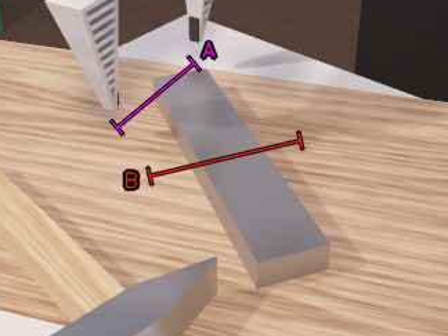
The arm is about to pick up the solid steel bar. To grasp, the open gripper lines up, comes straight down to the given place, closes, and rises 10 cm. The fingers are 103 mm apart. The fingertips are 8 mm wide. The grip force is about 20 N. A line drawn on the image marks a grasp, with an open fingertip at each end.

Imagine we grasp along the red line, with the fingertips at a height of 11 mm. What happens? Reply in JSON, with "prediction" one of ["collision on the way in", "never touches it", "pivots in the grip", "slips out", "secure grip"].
{"prediction": "secure grip"}
